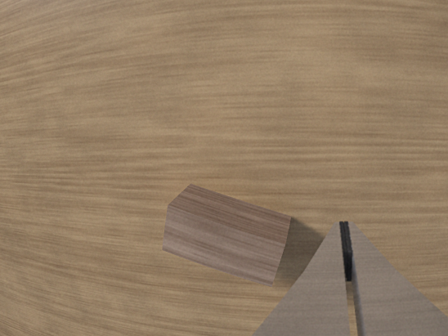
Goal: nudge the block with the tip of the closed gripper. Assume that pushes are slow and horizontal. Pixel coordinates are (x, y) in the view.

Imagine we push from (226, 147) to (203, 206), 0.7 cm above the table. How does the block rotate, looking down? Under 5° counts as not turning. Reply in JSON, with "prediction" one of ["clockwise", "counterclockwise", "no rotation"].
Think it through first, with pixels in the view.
In the view, it goes mostly down.
The center of mass is at (227, 233). Projected to the push's height, it's at (232, 224).
The push's line passes left of the center of mass.
Pushing down, left of the center of mass, turns it counterclockwise.
Answer: {"prediction": "counterclockwise"}
